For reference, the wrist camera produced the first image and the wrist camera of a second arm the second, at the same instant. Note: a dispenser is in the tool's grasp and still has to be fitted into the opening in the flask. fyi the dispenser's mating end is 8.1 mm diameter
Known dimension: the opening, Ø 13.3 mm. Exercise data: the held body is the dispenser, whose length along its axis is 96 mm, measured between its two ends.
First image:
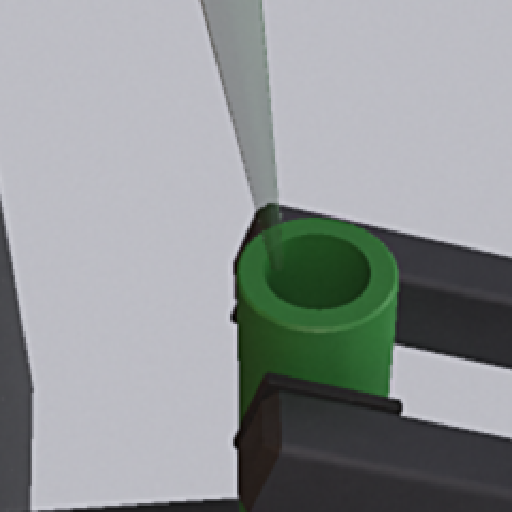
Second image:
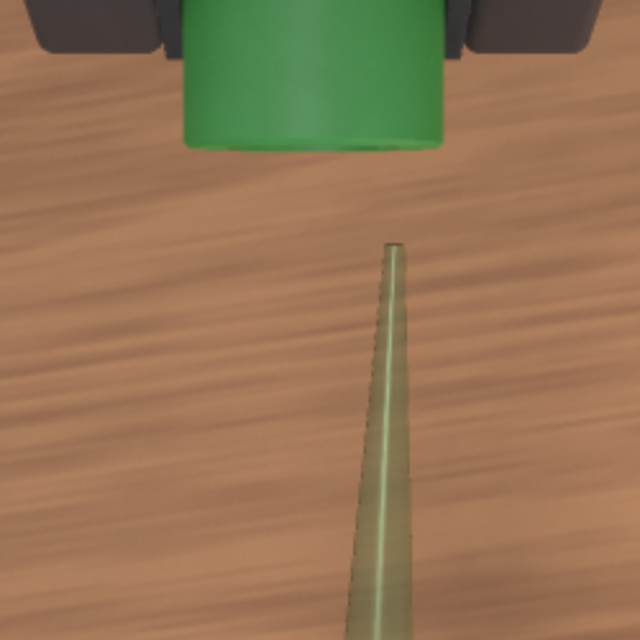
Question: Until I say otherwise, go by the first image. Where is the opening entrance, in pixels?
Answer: [317, 270]
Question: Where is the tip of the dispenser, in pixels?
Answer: [277, 265]
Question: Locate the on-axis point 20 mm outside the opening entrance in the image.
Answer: [320, 148]
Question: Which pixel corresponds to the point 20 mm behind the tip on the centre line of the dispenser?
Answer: [254, 134]
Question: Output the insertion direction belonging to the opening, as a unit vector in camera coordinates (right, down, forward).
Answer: [0.03, 0.77, 0.64]
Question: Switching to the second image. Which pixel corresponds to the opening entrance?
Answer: [313, 148]
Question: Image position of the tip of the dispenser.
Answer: [394, 244]
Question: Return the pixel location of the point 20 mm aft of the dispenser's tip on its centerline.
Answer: [385, 487]
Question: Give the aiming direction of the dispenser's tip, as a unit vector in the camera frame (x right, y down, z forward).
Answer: [0.03, -0.98, -0.21]
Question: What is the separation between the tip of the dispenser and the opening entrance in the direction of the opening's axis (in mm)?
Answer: 7.4
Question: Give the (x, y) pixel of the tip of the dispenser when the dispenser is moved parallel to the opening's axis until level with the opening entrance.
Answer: [395, 150]
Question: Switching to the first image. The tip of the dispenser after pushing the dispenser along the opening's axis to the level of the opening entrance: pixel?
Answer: [277, 309]
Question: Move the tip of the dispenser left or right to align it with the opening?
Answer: Right
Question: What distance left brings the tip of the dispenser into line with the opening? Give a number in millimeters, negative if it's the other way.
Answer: -4.8
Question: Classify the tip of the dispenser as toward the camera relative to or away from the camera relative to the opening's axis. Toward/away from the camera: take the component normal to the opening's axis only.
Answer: Toward
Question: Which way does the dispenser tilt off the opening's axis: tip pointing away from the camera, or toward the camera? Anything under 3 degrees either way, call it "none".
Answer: none
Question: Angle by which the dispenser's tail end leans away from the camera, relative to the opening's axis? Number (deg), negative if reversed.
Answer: 1.4
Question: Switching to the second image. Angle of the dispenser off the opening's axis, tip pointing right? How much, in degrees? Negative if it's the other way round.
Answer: 2.0
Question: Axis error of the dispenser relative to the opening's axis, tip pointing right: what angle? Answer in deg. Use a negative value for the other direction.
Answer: 2.0
